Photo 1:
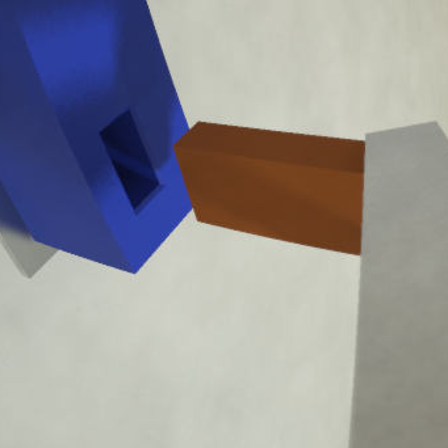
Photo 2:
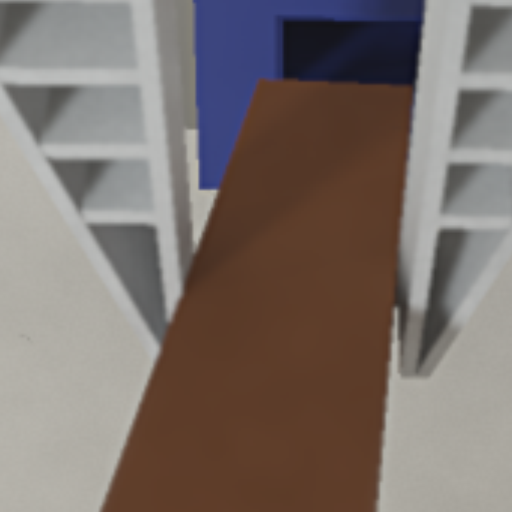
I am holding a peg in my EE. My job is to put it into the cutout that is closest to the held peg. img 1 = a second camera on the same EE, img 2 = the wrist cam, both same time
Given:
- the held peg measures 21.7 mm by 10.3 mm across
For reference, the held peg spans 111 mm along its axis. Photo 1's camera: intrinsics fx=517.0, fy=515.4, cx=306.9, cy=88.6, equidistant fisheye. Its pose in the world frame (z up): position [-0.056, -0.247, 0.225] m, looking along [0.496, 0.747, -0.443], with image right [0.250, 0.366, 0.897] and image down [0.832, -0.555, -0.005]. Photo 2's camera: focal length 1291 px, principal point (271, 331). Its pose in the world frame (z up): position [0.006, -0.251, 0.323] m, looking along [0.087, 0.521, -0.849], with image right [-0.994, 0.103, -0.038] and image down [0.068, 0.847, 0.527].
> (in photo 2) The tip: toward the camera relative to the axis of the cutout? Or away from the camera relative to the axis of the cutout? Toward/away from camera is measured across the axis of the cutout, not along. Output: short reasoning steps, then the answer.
Photo 2: tip at (334, 116), cutout at (357, 58)
Photo 1: tip at (197, 172), cutout at (133, 160)
Let g be the gap along the axis, d the offset away from photo 2's camera, and s the offset to the right in photo 2
s ≈ -3.6 mm
In photo 2 it looks 7.8 mm out along the axis: 0.34 g + 0.94 d + 0.02 s = 7.8
In photo 1 it looks 14.9 mm out along the axis: 0.71 g + 0.53 d - 0.47 s = 14.9
Solving: g = 16.9 mm, d = 2.3 mm
Answer: away
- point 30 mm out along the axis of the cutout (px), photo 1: (234, 171)
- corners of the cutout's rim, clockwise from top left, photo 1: (101, 132), (131, 108), (162, 184), (137, 210)
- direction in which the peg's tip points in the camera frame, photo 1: [-0.91, -0.07, 0.40]
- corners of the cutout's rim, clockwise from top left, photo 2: (282, 21), (434, 24), (429, 95), (282, 92)
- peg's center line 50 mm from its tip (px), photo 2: (296, 293)
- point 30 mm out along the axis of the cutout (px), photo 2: (361, 137)
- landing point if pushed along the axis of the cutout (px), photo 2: (334, 74)
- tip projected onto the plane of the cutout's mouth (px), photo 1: (144, 166)
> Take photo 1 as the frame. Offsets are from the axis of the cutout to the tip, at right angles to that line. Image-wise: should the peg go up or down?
Up
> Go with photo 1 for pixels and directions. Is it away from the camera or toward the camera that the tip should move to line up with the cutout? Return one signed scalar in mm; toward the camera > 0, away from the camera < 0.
4.1
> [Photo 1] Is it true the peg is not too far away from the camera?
No
